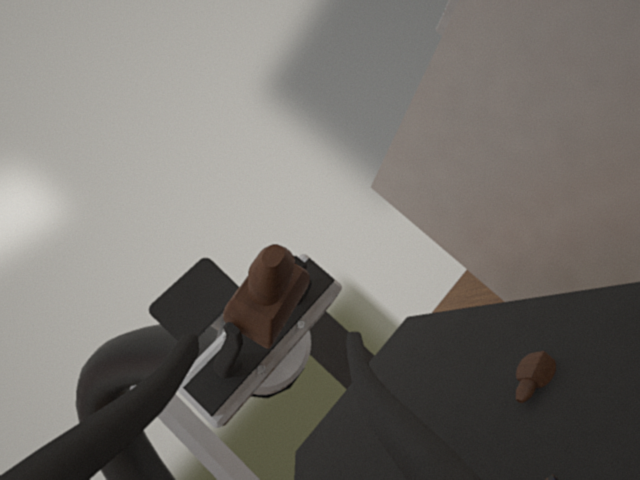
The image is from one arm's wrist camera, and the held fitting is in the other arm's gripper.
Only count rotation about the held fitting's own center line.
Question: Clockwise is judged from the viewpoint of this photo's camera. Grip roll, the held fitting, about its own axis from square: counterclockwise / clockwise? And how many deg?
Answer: 11.6 deg counterclockwise
